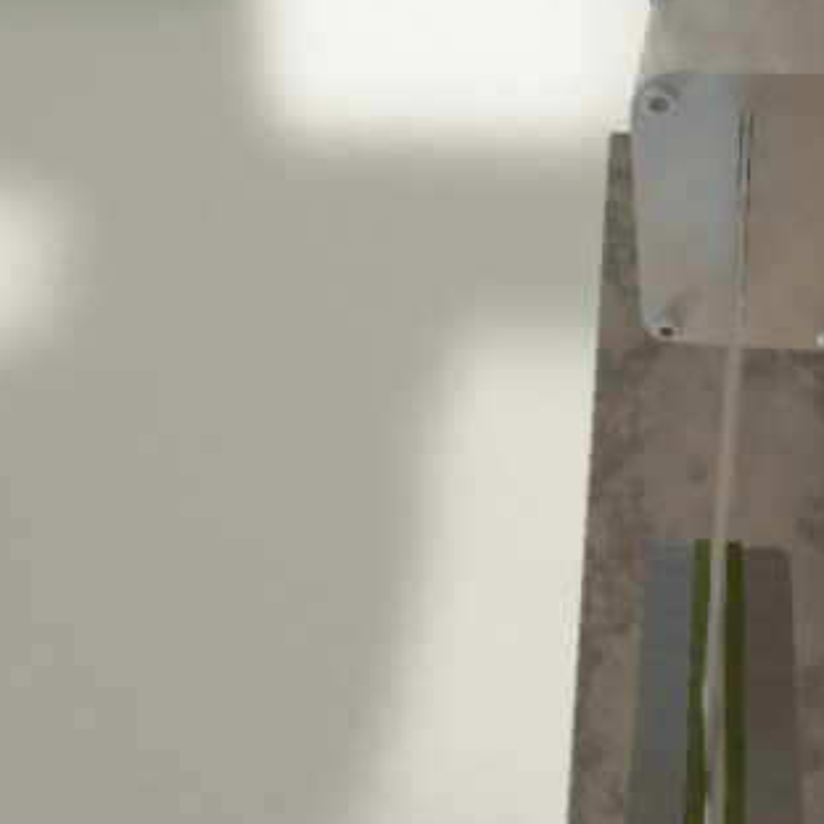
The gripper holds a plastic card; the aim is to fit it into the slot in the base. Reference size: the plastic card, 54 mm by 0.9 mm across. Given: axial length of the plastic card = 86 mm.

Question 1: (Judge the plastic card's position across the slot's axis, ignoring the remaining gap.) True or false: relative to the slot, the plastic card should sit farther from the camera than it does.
True
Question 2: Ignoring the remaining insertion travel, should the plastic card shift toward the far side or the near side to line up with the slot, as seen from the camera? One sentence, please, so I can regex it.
It should shift toward the far side.
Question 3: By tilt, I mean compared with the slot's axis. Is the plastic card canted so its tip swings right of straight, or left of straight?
Right
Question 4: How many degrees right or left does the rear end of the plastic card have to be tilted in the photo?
2° right.
